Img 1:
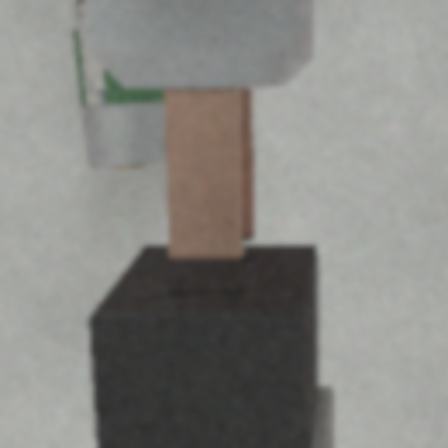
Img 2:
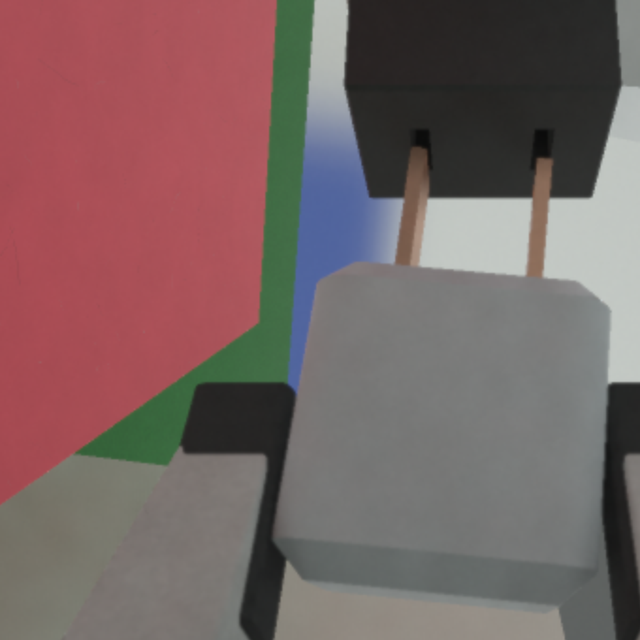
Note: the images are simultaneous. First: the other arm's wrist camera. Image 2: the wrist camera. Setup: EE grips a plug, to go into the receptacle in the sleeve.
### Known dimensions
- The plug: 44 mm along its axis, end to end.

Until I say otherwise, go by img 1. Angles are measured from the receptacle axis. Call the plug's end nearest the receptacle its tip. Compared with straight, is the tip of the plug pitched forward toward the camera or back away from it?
The tip is pitched forward toward the camera.
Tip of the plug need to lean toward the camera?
No
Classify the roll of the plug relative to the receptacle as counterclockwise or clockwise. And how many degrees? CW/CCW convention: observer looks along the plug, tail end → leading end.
0.0°
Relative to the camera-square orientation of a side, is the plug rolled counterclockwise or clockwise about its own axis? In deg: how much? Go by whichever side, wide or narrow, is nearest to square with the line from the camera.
7.3° clockwise
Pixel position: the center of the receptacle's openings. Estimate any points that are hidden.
x=214, y=274
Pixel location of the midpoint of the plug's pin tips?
x=215, y=249
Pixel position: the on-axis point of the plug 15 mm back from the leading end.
x=211, y=87
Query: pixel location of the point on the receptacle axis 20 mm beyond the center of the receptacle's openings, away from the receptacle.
x=207, y=59
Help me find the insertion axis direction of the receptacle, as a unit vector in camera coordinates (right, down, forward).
[0.00, 0.96, 0.26]
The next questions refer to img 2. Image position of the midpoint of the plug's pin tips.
x=481, y=169
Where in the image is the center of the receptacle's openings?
x=481, y=150
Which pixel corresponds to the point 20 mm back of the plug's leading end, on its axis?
x=461, y=346
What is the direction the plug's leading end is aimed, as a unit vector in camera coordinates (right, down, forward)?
[0.10, -0.95, 0.29]
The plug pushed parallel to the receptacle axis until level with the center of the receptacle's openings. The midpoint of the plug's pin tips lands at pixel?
x=481, y=149
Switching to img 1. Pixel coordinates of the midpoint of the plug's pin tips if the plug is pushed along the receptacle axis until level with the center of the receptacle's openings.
x=215, y=274
